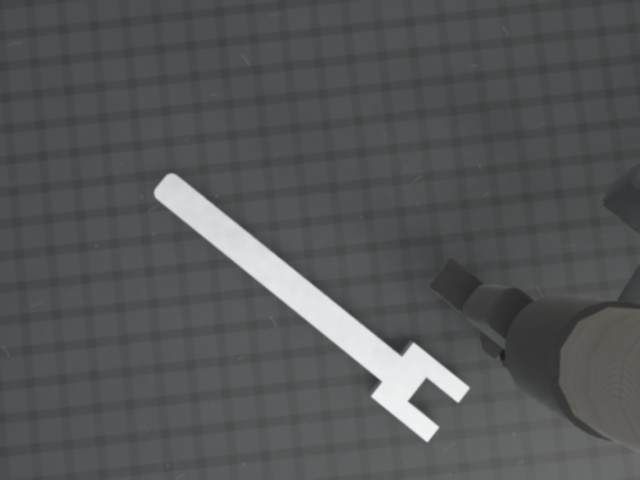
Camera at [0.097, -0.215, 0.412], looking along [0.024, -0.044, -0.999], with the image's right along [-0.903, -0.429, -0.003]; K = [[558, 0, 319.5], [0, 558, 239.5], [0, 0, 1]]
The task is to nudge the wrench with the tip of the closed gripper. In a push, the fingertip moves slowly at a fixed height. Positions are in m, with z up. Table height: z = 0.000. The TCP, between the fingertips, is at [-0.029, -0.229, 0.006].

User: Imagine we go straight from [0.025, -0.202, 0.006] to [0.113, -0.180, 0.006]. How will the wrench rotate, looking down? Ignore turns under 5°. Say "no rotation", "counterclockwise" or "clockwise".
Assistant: no rotation
